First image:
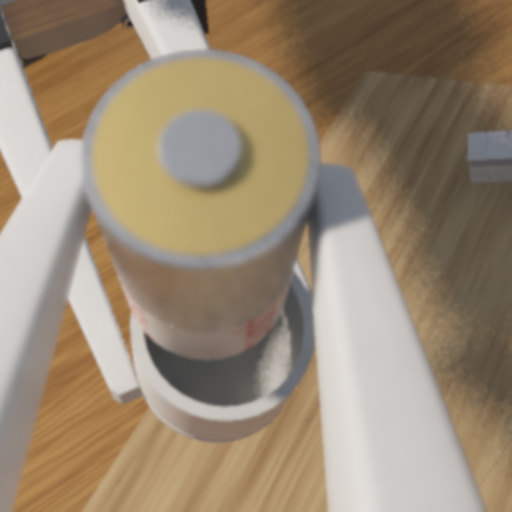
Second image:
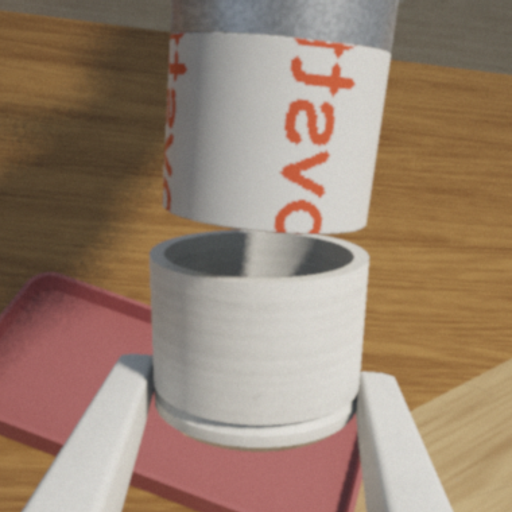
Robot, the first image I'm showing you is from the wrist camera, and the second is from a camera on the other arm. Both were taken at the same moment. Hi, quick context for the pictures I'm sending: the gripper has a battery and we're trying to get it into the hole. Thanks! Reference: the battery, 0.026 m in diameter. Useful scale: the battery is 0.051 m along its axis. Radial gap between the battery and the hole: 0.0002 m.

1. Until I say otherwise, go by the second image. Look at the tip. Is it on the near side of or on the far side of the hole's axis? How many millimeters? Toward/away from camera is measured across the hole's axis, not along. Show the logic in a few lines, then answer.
The second image: tip at (263, 215), hole at (258, 252)
The first image: tip at (206, 277), hole at (223, 322)
Let g be the gap along the axis, d the offset away from the second image's camera, and s the offset to the right in the second image
s ≈ 0.6 mm
In the second image it looks 4.7 mm out along the axis: 0.97 g + 0.24 d = 4.7
In the first image it looks 6.3 mm out along the axis: 0.28 g - 0.77 d - 0.57 s = 6.3
Solving: g = 6.4 mm, d = -6.3 mm
Final answer: Near side, 6.3 mm
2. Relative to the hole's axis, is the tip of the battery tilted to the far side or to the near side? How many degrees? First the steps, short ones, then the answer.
If it were straight, the battery would be seen about 79° from end-on
It's seen about 81° from end-on
Its rear end leans 81 - 79 = 2° to the far side, so its tip points to the near side
Final answer: Near side, 2 degrees
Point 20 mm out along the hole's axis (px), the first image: (231, 283)
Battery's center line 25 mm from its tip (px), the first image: (203, 226)
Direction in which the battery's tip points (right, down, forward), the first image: [0.03, 0.46, 0.89]
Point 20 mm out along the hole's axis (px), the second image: (262, 101)
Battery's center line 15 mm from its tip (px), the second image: (275, 91)
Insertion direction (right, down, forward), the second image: [-0.01, 0.93, 0.36]
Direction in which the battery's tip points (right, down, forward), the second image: [-0.09, 0.94, 0.33]
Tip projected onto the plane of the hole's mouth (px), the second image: (262, 263)
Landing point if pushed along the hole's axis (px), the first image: (204, 289)
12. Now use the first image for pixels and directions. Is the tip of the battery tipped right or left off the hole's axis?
Right
